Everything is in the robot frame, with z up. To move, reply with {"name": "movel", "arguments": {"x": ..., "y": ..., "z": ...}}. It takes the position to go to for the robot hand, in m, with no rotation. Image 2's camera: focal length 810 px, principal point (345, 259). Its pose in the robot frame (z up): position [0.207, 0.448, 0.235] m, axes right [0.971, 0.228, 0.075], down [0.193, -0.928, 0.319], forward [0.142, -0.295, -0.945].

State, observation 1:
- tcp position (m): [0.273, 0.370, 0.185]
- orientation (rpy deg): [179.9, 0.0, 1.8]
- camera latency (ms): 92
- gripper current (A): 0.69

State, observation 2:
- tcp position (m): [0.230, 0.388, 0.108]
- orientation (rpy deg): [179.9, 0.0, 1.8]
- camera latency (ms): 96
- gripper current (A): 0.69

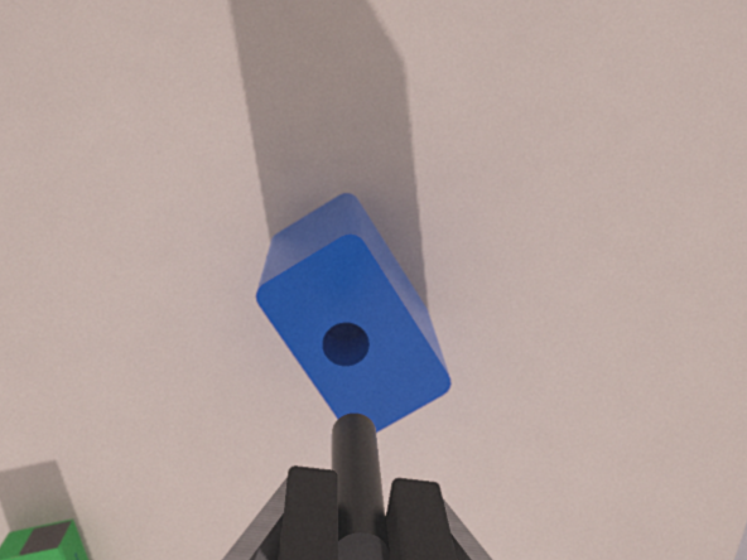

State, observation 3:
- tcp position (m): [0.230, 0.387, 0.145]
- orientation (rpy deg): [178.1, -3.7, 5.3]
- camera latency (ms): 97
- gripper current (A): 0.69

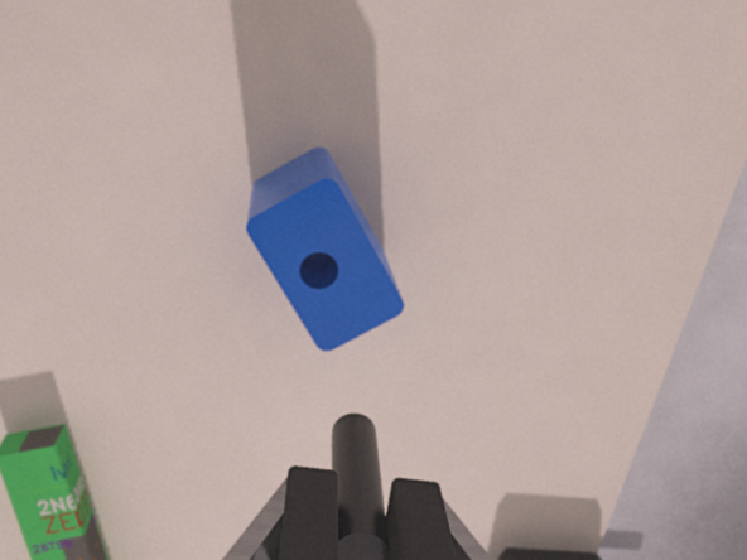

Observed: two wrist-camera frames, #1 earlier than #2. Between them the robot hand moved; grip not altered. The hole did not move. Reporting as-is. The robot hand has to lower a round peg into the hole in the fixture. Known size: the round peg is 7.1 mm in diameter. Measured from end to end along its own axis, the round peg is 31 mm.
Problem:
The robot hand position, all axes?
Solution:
[0.230, 0.387, 0.145]
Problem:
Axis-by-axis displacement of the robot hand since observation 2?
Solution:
[0.000, -0.001, 0.037]
